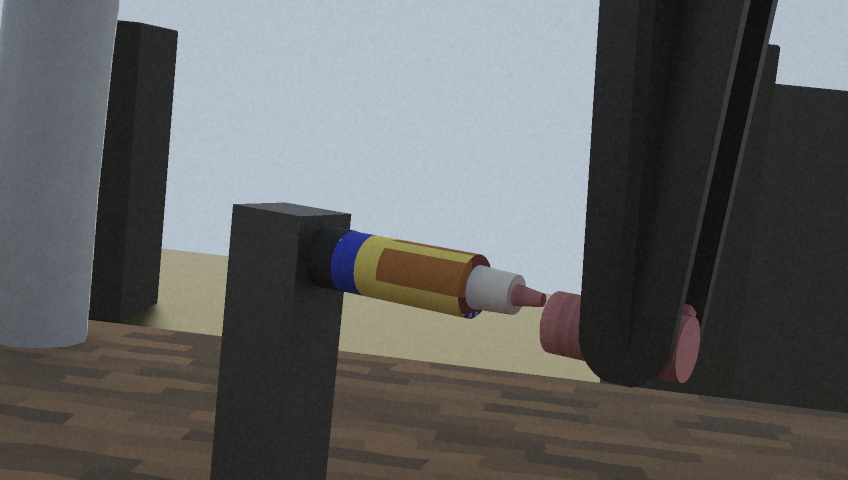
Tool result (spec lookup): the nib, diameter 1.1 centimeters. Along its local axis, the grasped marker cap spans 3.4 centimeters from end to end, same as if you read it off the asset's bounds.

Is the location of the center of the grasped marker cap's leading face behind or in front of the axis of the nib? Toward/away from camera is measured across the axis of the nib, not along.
Behind

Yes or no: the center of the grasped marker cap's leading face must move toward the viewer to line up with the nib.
Yes

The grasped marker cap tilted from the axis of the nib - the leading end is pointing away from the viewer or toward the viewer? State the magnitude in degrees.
0°
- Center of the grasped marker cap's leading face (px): (553,321)
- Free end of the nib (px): (543,300)
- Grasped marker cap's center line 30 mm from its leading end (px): (672,346)
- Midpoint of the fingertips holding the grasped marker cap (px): (635,377)
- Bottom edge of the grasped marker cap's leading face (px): (547,352)
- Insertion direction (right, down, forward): [-0.84, -0.15, 0.52]
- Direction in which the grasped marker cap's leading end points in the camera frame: [-0.84, -0.15, 0.52]
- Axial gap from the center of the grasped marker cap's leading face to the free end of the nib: 0.003 m
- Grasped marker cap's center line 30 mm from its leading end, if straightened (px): (672,346)
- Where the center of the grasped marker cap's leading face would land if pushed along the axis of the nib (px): (541,319)
